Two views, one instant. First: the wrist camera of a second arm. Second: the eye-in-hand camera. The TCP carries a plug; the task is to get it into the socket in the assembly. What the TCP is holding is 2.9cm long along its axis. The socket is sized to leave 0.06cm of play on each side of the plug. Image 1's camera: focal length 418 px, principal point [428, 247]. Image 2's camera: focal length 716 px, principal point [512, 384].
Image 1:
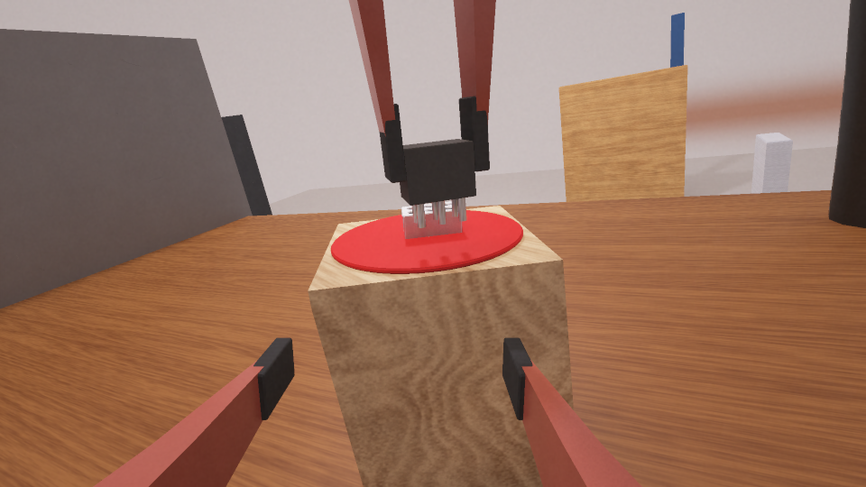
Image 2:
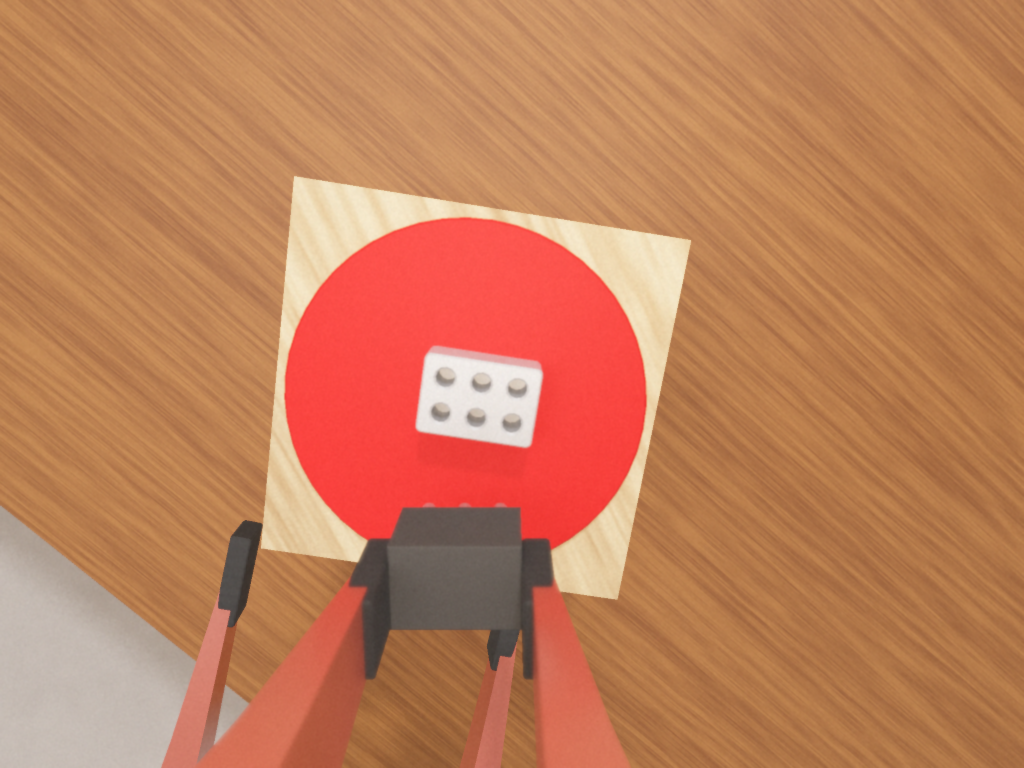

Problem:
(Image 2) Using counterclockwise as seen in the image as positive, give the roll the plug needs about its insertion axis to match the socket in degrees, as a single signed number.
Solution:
-9
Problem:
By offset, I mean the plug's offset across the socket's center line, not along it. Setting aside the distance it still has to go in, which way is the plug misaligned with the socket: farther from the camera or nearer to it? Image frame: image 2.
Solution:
Farther
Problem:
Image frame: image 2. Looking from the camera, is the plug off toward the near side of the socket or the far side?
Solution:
Far side
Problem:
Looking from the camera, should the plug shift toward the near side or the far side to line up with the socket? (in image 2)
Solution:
Near side
